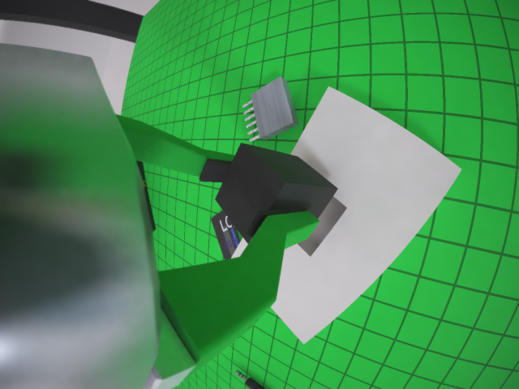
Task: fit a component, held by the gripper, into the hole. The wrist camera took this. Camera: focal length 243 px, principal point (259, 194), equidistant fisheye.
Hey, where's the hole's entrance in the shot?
(305, 212)
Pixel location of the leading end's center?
(302, 195)
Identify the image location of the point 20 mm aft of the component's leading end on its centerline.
(273, 193)
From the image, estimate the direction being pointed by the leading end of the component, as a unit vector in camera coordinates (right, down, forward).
[0.71, 0.03, 0.70]
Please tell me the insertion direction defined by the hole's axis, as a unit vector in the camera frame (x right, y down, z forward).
[0.66, -0.02, 0.75]
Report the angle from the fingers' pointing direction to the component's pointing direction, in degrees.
6
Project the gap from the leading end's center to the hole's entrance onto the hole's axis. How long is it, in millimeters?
3 mm
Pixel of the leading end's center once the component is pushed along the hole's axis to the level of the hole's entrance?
(305, 195)
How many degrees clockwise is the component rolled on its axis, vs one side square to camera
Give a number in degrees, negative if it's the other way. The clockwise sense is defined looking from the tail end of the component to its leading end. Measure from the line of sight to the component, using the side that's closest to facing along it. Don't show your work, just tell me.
34
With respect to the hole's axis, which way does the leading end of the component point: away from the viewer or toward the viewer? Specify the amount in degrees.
4° toward
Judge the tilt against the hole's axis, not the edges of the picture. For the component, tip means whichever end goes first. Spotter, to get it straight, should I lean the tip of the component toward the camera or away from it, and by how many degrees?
Away from the camera, 4°
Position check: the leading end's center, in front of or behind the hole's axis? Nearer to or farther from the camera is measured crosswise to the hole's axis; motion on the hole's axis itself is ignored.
In front
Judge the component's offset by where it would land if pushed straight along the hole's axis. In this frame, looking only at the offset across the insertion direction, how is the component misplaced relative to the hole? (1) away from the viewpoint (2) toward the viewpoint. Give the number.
2
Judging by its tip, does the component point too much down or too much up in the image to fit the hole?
down
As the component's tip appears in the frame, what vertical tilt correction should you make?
Tip tilted up
